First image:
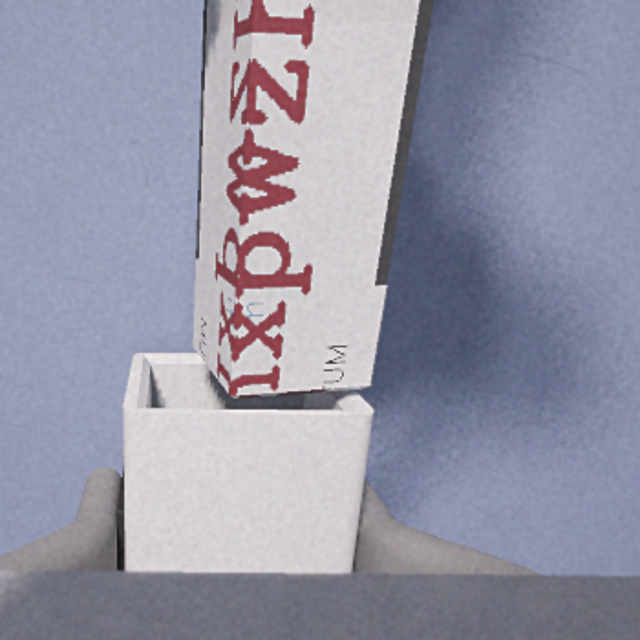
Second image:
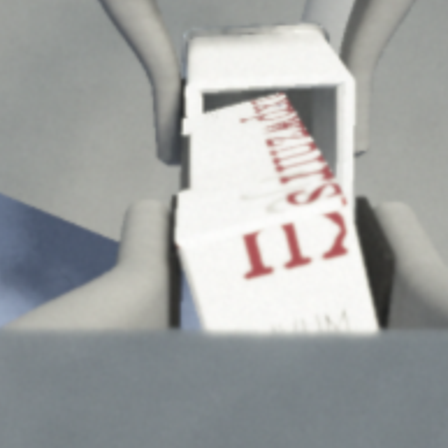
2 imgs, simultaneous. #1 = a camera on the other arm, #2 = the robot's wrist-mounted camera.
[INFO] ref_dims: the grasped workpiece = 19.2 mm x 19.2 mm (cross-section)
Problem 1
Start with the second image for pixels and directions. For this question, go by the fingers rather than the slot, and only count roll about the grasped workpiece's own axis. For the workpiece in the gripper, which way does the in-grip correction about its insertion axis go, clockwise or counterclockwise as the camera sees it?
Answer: clockwise

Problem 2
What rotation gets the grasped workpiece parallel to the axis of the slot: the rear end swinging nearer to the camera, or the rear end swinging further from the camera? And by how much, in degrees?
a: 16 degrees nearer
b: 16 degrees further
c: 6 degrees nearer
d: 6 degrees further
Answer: d

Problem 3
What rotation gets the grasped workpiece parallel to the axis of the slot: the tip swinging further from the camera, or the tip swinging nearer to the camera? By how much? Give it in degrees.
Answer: Nearer, 6 degrees

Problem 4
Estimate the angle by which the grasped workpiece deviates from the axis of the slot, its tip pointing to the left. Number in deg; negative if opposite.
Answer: +1

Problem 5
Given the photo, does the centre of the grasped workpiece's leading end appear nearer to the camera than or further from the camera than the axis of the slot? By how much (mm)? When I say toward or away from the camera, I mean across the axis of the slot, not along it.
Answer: Nearer, 2.4 mm

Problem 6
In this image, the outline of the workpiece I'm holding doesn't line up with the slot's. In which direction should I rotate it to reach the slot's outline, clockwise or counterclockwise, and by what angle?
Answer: Clockwise, 12°.
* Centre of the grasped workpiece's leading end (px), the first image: [274, 369]
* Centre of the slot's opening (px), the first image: [237, 379]
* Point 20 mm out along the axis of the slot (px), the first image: [245, 234]
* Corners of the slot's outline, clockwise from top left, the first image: [150, 356], [307, 358], [350, 408], [145, 405]
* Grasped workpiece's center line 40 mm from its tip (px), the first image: [305, 39]
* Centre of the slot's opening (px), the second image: [271, 156]
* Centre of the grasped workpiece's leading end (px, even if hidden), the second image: [245, 153]
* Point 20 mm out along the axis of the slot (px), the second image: [282, 196]
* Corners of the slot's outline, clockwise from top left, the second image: [201, 94], [339, 87], [337, 213], [207, 220]
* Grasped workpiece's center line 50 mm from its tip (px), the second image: [268, 247]
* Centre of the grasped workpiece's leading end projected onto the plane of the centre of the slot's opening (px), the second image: [245, 149]
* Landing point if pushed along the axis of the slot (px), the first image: [273, 382]

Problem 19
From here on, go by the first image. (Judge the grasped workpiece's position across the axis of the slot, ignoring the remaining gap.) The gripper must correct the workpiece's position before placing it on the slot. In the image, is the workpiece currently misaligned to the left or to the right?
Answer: To the right

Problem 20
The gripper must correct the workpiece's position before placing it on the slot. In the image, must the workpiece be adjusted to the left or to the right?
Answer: To the left
